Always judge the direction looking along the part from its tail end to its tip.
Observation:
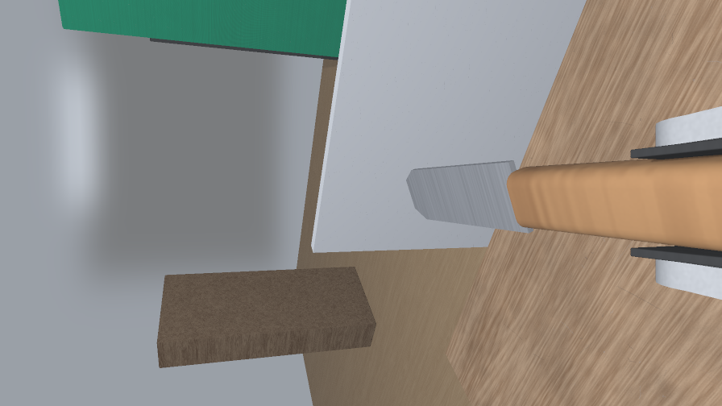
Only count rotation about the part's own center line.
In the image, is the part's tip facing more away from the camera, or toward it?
Away
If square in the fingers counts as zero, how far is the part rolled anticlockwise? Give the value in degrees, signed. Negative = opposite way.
20
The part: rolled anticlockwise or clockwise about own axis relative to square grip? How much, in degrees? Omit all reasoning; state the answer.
20° anticlockwise
